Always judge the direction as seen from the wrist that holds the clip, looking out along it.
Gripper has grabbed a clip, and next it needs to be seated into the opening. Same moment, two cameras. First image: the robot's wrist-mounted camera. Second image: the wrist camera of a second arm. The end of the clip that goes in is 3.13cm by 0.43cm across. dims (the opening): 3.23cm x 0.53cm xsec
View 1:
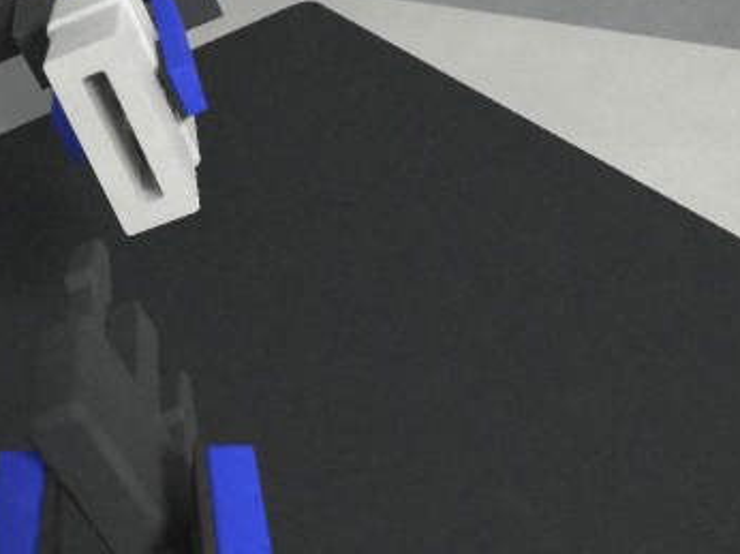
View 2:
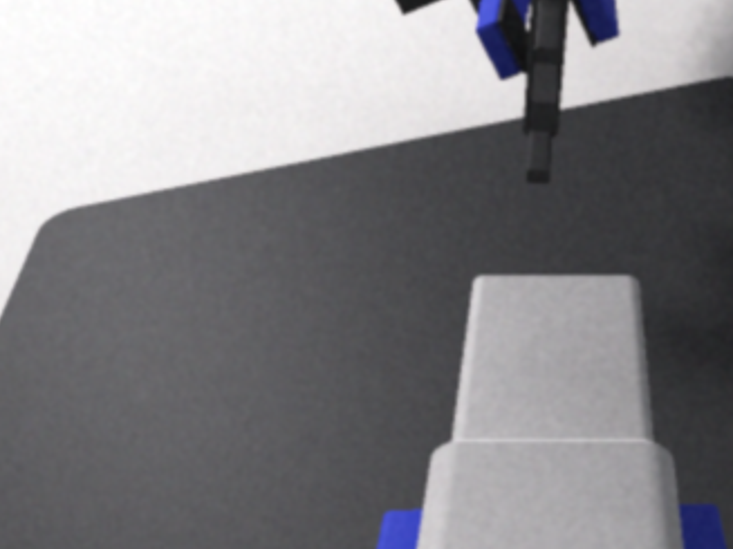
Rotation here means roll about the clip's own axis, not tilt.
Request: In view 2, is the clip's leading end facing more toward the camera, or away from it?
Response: Toward

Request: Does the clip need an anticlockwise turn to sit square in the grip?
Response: No

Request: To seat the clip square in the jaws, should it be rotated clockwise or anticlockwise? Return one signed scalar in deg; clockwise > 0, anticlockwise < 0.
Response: 28
